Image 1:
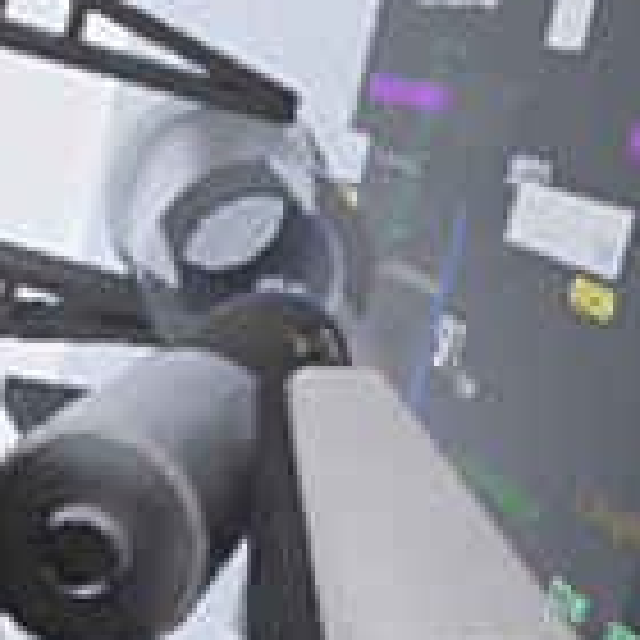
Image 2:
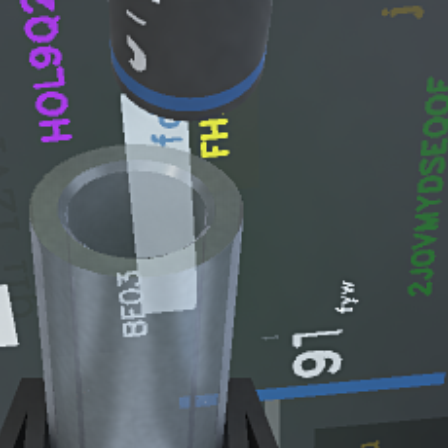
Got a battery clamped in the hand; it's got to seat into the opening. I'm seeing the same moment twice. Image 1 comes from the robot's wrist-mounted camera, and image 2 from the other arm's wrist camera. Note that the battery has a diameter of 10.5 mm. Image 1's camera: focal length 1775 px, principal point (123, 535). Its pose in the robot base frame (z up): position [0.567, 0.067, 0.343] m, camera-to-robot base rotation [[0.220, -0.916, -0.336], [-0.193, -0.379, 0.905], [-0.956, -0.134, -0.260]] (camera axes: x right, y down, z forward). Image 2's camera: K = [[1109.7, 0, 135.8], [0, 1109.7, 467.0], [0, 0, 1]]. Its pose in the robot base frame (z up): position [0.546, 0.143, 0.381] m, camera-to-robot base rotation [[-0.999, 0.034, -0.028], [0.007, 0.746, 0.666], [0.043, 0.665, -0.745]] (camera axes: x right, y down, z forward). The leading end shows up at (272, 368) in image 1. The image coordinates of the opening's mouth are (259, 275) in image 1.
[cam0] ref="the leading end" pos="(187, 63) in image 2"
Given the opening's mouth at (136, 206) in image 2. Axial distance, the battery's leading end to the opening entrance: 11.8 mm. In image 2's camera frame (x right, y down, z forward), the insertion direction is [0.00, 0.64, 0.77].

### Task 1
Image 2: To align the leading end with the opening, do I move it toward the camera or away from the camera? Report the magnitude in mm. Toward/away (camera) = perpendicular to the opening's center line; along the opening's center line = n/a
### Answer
1 mm toward

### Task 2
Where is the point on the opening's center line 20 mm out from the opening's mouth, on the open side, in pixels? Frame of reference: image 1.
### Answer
(298, 348)

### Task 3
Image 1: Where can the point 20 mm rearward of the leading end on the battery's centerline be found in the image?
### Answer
(207, 430)

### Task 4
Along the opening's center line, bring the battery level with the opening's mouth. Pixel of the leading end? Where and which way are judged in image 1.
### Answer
(251, 324)

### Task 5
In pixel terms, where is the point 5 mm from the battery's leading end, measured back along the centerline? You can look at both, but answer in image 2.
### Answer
(189, 8)

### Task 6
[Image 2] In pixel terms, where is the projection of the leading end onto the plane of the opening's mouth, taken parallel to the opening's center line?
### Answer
(181, 202)

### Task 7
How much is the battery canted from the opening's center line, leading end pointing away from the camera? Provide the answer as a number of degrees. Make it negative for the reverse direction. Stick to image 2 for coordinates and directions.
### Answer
18

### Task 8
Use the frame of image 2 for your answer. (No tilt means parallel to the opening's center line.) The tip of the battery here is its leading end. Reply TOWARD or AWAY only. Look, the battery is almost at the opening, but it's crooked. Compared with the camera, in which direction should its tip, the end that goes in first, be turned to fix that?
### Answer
TOWARD

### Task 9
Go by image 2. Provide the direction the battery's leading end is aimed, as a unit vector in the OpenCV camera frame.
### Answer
[0.01, 0.36, 0.93]
